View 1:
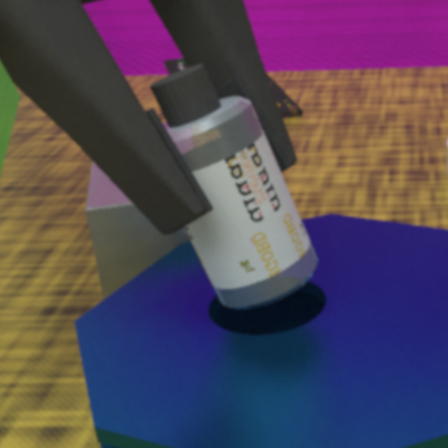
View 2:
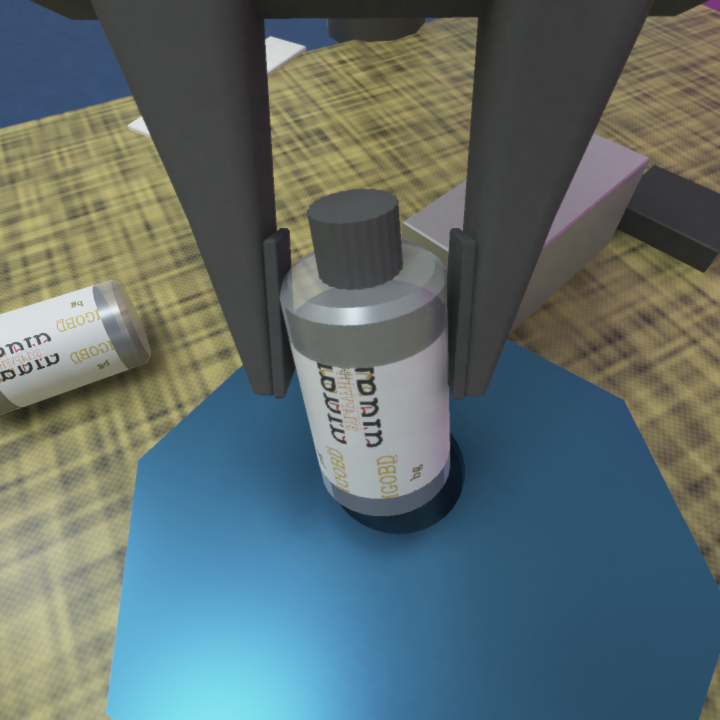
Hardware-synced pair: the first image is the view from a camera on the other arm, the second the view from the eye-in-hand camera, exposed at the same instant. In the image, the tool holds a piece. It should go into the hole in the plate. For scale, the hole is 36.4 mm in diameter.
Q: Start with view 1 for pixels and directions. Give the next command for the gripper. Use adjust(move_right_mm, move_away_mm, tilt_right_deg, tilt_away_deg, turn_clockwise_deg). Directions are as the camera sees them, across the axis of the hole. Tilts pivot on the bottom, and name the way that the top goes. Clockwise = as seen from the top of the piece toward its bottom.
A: adjust(-1.8, 5.6, 17, -6, 0)
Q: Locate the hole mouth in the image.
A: (267, 303)
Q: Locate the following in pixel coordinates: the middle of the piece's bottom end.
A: (271, 284)
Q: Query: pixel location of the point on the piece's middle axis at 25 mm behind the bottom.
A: (238, 210)
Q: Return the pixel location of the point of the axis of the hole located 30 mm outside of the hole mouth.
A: (257, 214)
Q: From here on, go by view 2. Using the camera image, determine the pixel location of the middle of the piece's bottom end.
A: (385, 467)
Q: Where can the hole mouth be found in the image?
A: (396, 465)
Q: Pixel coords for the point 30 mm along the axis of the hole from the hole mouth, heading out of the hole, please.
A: (402, 407)
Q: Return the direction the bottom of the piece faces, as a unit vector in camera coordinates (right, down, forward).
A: [0.12, 0.79, 0.60]
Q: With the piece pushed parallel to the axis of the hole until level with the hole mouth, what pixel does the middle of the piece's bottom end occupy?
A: (384, 482)
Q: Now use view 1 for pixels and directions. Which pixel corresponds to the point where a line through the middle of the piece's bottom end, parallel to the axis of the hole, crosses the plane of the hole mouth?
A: (274, 311)
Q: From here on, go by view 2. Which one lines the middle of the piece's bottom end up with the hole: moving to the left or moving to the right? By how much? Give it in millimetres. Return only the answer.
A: 2.6 mm right
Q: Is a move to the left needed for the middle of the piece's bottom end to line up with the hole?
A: no
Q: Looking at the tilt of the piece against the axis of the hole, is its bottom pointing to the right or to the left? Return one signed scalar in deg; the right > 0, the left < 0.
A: 8
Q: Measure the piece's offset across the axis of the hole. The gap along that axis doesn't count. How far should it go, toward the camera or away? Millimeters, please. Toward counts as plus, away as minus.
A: -5.3 mm
